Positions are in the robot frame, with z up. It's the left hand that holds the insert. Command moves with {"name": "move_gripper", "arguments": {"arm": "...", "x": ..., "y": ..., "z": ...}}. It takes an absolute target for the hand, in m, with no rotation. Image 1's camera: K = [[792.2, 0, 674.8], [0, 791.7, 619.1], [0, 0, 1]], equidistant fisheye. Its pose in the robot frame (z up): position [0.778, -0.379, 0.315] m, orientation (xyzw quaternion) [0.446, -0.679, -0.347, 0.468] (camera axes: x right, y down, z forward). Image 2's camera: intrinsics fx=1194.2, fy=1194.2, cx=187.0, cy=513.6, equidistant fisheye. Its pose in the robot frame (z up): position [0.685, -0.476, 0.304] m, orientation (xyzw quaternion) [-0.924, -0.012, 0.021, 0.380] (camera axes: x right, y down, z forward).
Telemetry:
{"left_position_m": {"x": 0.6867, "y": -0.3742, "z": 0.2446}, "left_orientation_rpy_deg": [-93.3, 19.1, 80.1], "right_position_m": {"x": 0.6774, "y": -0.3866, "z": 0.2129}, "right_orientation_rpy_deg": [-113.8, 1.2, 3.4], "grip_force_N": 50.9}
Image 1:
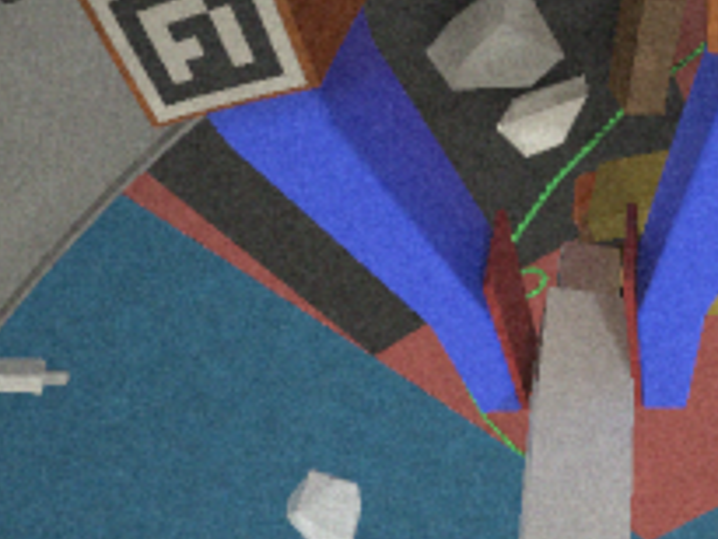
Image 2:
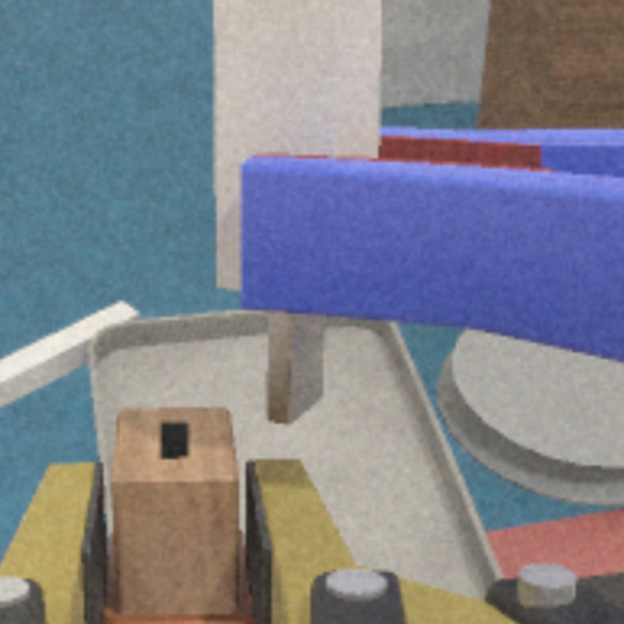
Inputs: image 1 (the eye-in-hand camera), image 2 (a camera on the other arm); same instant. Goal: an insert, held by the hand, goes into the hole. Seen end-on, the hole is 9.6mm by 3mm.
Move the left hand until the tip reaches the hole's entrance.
{"name": "move_gripper", "arguments": {"arm": "left", "x": 0.6744, "y": -0.3793, "z": 0.2449}}
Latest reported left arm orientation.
[-93.3, 19.1, 80.1]
